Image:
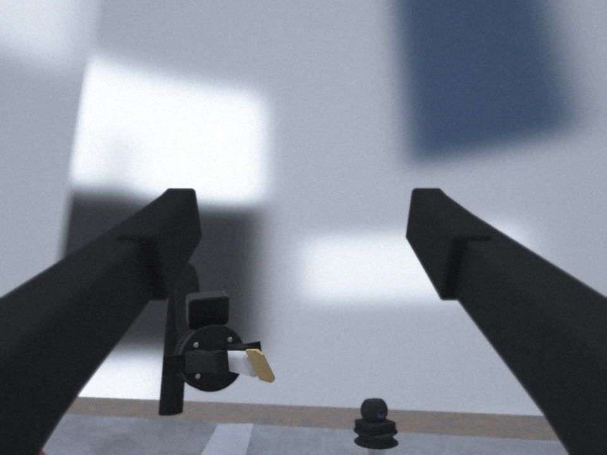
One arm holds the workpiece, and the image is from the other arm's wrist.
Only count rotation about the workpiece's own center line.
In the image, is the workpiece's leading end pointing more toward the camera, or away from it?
toward

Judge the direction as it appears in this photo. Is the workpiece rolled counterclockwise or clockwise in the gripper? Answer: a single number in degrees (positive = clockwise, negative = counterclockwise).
-21
